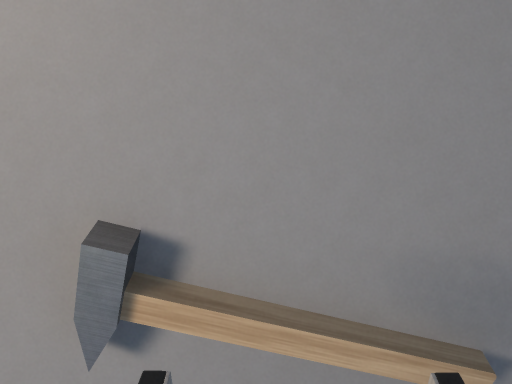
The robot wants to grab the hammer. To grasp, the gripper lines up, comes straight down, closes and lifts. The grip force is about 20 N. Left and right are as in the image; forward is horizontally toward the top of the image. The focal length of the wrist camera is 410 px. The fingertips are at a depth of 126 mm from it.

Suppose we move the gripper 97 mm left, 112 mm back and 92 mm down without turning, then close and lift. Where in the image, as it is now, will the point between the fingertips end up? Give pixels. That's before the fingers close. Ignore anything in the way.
(126, 376)

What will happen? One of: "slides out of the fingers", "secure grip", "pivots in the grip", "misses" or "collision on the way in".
misses
